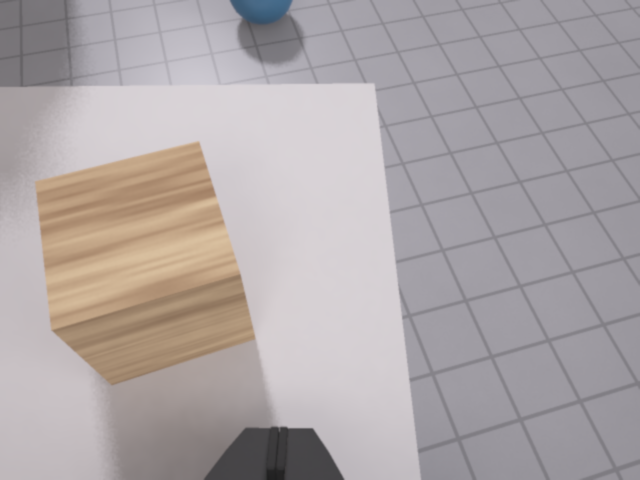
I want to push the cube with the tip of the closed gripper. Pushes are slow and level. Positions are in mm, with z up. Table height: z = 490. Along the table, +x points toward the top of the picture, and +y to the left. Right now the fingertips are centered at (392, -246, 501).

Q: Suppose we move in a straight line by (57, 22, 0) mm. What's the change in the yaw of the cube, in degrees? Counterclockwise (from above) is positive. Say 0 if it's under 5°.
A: 31
